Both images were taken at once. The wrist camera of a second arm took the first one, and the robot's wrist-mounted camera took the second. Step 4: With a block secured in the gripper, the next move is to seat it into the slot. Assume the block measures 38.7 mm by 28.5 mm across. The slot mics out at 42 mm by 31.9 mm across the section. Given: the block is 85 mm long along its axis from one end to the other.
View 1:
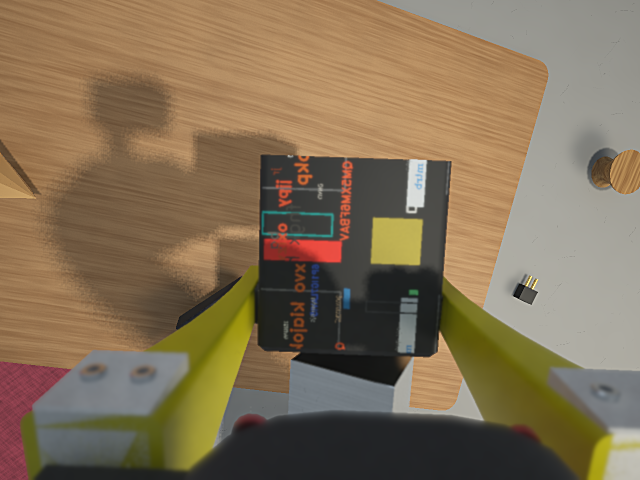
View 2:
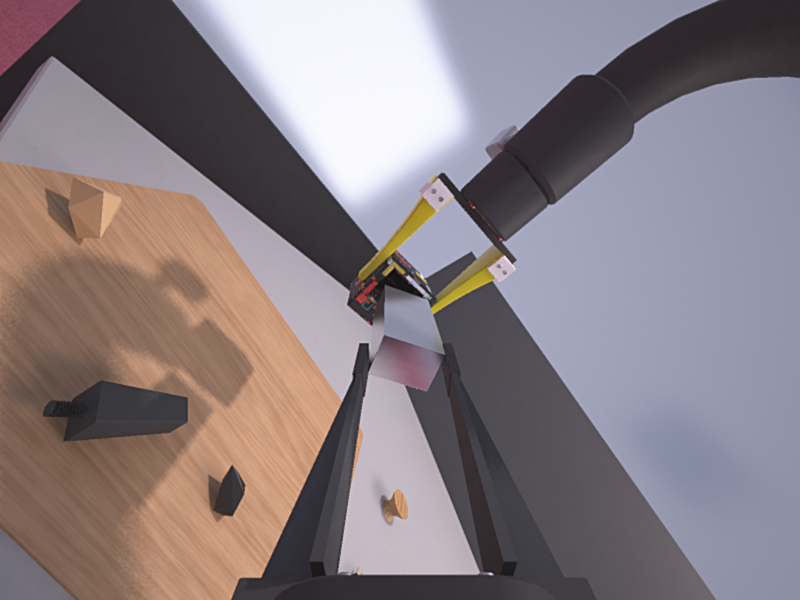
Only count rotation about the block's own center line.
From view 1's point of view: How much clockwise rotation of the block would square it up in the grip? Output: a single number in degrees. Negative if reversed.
21
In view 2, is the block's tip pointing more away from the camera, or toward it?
Away
